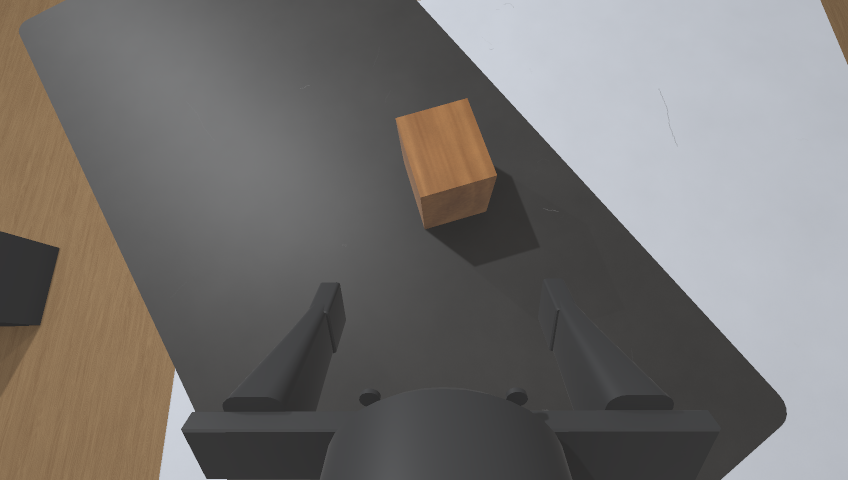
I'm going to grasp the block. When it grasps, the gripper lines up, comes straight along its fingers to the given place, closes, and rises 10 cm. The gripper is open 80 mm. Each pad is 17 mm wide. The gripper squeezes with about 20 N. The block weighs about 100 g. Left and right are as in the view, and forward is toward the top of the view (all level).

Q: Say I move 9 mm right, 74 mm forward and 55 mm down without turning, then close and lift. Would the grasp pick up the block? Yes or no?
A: No

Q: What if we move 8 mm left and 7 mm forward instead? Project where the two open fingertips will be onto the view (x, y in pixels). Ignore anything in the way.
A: [326, 286] and [519, 282]

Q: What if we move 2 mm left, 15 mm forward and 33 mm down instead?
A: [357, 281] and [516, 278]

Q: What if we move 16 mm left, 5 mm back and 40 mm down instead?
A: [331, 322] and [489, 320]

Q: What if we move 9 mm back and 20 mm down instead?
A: [353, 327] and [530, 325]
